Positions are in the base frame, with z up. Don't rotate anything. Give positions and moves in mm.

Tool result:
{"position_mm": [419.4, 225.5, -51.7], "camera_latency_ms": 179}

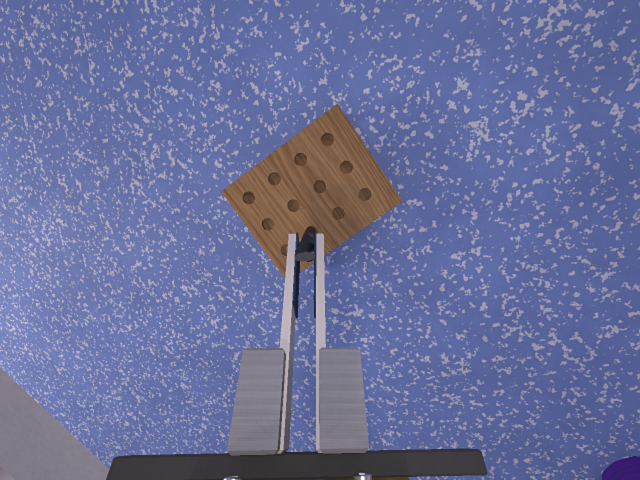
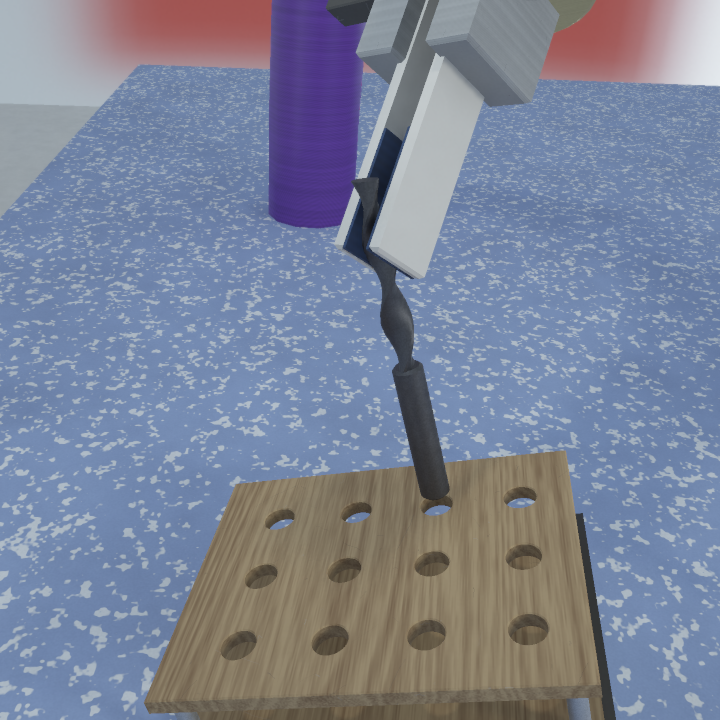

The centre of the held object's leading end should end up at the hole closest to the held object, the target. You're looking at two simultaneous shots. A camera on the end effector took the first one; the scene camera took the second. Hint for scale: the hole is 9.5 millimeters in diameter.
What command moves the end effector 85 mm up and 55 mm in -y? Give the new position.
[419.4, 170.5, 33.3]
